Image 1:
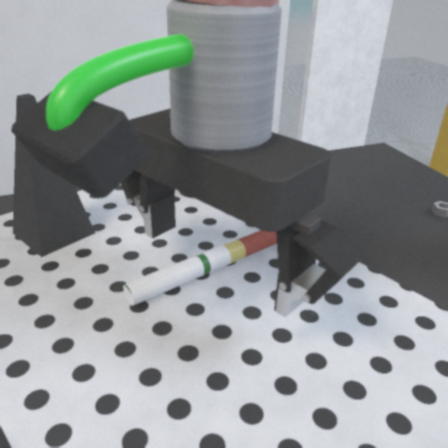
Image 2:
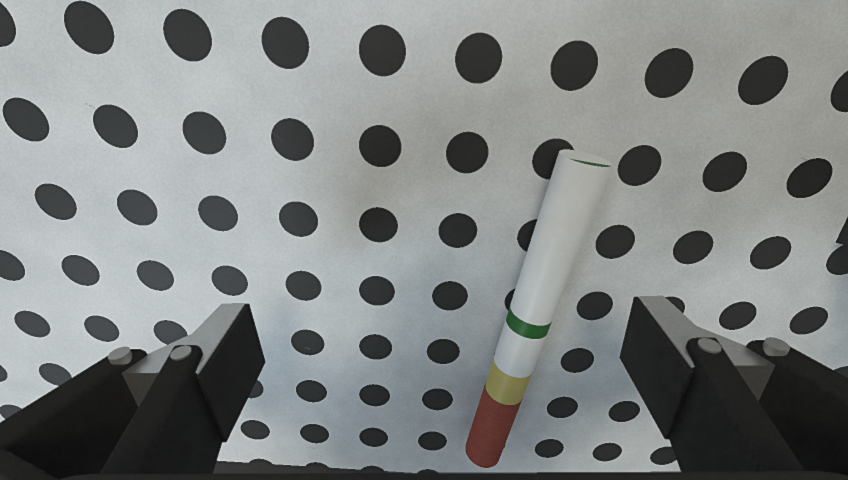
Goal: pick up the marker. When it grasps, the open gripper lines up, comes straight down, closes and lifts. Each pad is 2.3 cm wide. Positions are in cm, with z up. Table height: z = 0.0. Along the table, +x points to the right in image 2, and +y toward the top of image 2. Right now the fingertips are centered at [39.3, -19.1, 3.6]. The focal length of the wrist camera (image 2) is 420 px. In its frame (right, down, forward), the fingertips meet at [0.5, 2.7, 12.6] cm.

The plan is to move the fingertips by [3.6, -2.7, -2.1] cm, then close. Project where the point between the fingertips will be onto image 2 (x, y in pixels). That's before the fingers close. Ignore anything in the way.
[534, 351]

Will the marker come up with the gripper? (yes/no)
no
